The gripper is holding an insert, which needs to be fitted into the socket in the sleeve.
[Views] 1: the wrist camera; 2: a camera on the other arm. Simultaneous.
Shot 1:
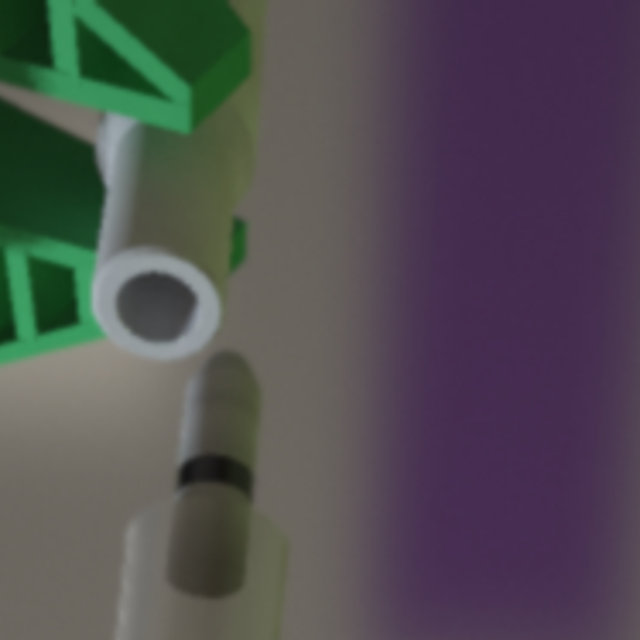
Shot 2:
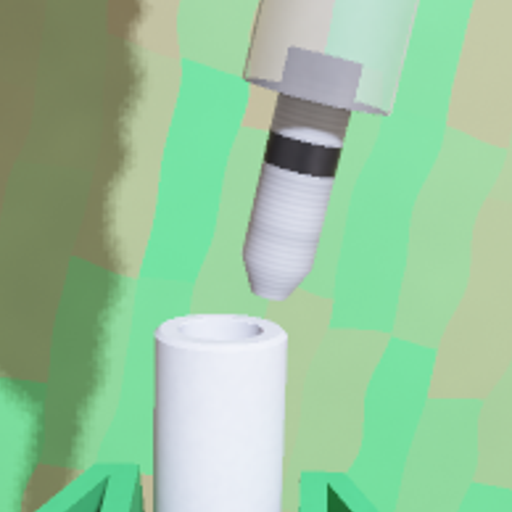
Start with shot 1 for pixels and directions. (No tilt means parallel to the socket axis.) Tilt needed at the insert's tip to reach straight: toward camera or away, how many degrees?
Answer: Away, 12°

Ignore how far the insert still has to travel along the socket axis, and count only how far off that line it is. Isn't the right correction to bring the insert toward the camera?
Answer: Yes

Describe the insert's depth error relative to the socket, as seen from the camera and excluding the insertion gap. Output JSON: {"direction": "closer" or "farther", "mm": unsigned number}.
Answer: {"direction": "farther", "mm": 2.8}
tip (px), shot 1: (228, 362)
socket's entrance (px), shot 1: (158, 308)
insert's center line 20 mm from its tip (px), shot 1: (203, 594)
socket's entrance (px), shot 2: (220, 328)
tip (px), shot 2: (268, 294)
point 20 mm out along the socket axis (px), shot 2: (226, 51)
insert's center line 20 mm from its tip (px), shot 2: (330, 38)
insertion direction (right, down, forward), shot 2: [-0.03, 0.96, 0.27]
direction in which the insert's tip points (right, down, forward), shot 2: [-0.23, 0.92, 0.30]
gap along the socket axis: 1.6 mm
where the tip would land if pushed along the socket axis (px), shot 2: (268, 313)
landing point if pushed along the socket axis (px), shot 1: (229, 348)
